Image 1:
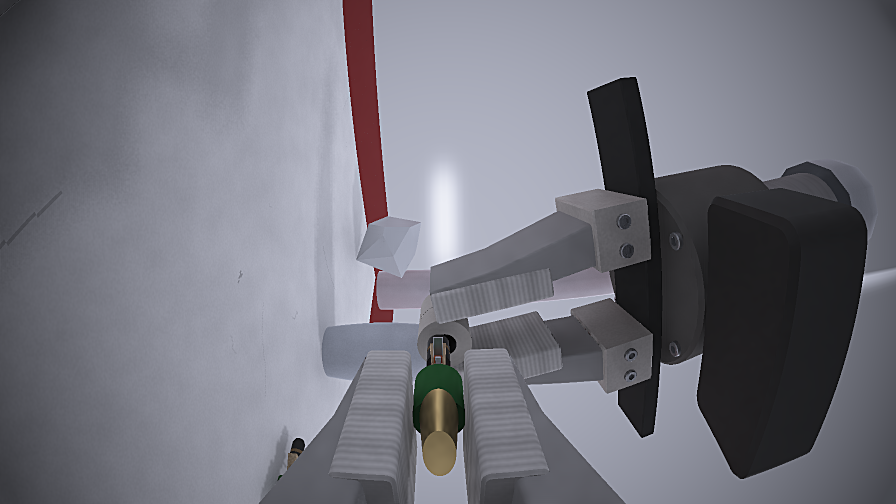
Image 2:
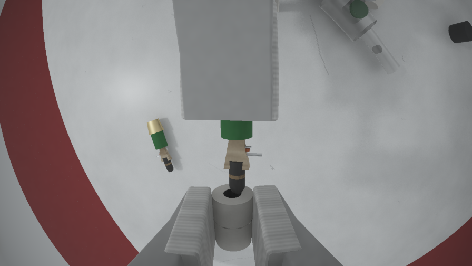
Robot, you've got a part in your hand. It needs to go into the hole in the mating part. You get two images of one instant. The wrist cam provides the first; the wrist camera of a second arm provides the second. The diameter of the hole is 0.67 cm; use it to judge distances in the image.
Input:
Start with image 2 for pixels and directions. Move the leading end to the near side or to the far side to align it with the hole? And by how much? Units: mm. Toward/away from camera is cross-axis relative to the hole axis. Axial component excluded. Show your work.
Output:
Image 2: leading end at (237, 190), hole at (232, 193)
Image 1: leading end at (438, 340), hole at (444, 344)
Let g be the gap along the axis, d the offset away from image 2's camera, and s the offset to the right in image 2
s ≈ 1.8 mm
In image 2 it looks 0.8 mm out along the axis: 0.86 g + 0.51 d - 0.01 s = 0.8
In image 1 it looks -1.7 mm across the axis (right is positive): -0.98 d - 0.19 s = -1.7
Solving: g = 0.1 mm, d = 1.4 mm
Final answer: Near side, 1.4 mm
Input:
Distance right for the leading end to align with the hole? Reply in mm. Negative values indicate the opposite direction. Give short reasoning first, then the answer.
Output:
Leading end at (237, 190), hole at (232, 193)
Gap along the axis ≈ 0.2 mm
Pushed straight in, it lands at (237, 191)
Its miss has a component of 4.8 px right
Scale that way ≈ 2.71 px/mm
Offset = 4.8 / 2.71 = 1.8 mm
Final answer: -1.8
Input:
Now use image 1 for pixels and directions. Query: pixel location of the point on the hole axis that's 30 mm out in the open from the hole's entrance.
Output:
(447, 412)
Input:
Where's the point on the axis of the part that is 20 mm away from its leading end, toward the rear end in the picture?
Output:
(438, 381)
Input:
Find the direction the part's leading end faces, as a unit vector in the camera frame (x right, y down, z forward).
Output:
[-0.03, -0.24, 0.97]
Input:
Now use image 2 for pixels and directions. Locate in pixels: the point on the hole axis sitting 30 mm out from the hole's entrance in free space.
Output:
(230, 110)
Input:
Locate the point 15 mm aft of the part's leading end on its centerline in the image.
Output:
(236, 153)
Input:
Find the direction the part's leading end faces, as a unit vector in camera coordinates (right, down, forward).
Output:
[0.01, 0.97, 0.23]
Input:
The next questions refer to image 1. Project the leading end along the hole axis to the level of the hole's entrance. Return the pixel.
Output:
(438, 340)
